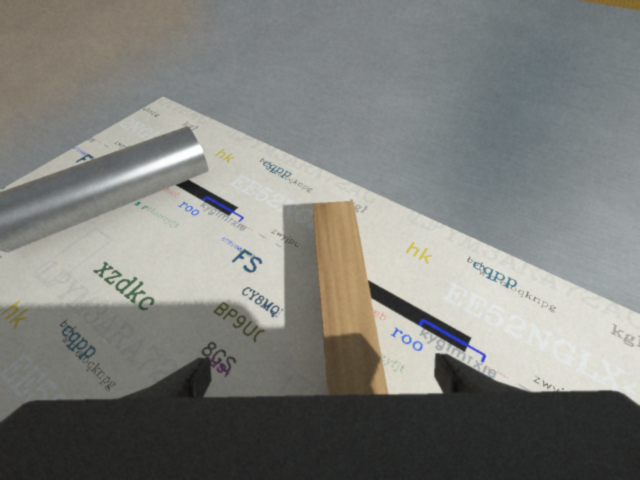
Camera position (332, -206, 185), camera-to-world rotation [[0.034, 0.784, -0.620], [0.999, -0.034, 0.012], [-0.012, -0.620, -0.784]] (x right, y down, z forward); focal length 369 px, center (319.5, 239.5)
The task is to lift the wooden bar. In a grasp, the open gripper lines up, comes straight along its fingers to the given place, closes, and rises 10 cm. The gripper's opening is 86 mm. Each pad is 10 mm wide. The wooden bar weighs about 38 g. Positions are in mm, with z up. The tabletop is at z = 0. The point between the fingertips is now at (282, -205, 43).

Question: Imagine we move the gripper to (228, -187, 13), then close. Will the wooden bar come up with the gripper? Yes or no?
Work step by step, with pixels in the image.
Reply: Open fingertips: (273, 287) and (433, 284)
Their height above the table: 13 mm
Way in: clear.
The fingers overlap it by 16 mm from their tips.
Width at the pads: 25 mm
Once gripped, the pads press on it head-on.
Weight: about 38 g
Center of mass: (344, 300)
The pads can hold that.
Answer: Yes

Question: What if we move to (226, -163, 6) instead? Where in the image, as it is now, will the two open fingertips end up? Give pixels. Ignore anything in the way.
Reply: (317, 289) and (471, 286)
